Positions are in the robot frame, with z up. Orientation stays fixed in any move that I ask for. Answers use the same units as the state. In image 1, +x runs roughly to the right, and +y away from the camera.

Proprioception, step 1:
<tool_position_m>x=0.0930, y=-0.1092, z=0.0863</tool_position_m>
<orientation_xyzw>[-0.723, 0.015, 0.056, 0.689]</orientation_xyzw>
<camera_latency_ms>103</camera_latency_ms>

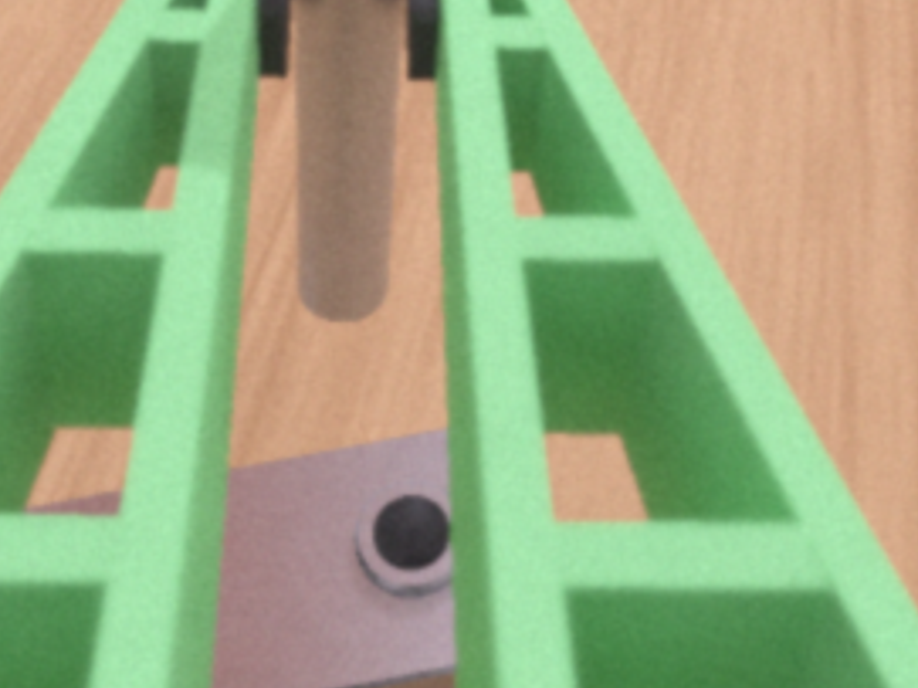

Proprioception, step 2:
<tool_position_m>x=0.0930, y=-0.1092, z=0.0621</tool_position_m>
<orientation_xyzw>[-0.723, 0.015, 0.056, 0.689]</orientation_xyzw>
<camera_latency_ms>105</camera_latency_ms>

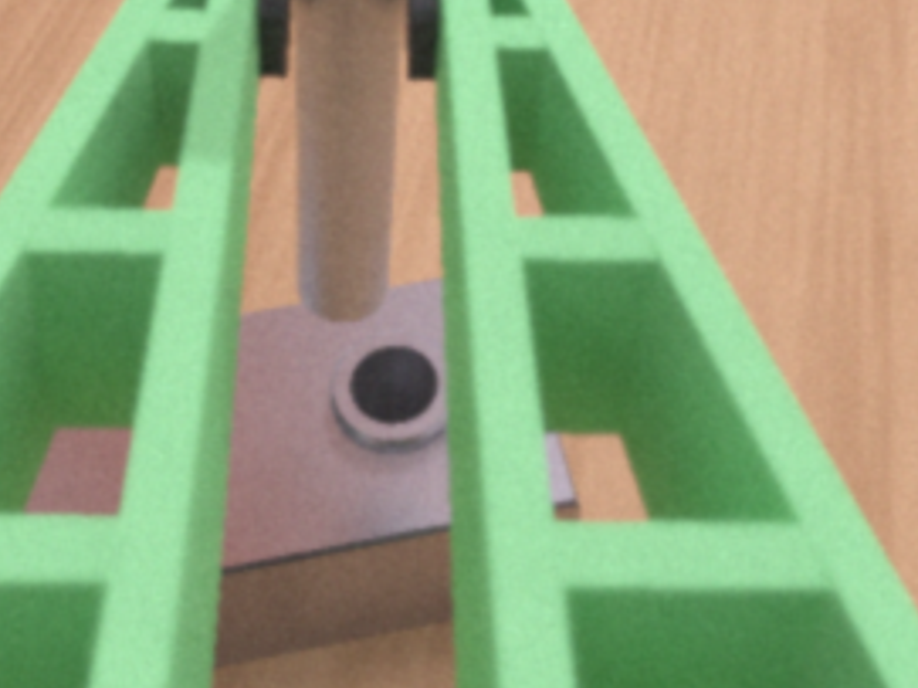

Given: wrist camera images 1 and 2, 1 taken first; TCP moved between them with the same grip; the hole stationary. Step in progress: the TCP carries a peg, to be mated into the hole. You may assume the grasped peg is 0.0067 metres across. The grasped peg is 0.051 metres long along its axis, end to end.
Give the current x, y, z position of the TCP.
x=0.0930, y=-0.1092, z=0.0621
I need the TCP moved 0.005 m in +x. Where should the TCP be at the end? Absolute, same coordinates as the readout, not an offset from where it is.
x=0.0980, y=-0.1092, z=0.0621
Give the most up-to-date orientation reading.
[-0.723, 0.015, 0.056, 0.689]
